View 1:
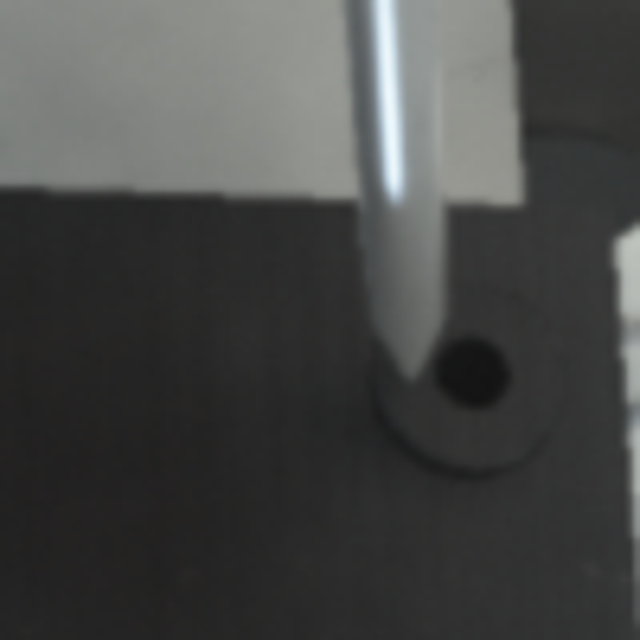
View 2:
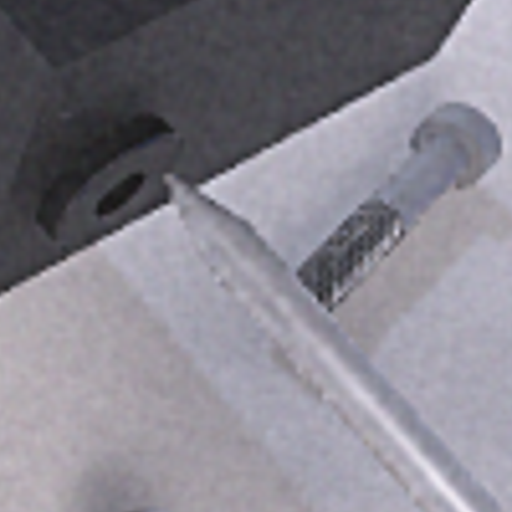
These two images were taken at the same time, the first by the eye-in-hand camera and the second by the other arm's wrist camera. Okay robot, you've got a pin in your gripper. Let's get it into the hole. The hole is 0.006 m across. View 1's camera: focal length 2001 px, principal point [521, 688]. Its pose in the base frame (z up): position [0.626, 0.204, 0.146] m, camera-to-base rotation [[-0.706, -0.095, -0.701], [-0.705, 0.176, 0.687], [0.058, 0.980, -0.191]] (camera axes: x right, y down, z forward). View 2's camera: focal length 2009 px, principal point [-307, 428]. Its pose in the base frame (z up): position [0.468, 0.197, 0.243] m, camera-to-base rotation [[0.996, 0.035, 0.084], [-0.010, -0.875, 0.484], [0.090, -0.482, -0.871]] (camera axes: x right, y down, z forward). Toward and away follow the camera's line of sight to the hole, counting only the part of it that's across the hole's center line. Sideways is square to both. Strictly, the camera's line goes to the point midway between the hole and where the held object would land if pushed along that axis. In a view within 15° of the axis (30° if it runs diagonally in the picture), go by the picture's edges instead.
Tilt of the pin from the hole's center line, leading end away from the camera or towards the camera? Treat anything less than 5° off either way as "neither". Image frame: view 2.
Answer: towards

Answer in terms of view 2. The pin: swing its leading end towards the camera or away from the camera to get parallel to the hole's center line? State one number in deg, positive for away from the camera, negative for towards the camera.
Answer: 17

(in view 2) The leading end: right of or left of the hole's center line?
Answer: right

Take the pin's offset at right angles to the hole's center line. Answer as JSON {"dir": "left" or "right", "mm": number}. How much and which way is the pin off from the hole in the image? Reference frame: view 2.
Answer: {"dir": "right", "mm": 4.3}
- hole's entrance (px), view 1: [472, 373]
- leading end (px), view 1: [410, 375]
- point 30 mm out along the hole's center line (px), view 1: [561, 204]
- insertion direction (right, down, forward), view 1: [-0.21, 0.20, 0.96]
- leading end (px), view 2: [166, 175]
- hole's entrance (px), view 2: [120, 194]
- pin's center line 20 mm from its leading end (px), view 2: [308, 335]
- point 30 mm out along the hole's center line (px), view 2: [331, 434]
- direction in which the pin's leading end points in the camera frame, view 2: [-0.65, -0.76, 0.08]
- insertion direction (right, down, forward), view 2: [-0.55, -0.75, 0.36]
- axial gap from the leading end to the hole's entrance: 0.8 mm
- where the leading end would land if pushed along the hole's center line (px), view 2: [161, 169]
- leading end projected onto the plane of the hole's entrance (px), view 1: [409, 378]
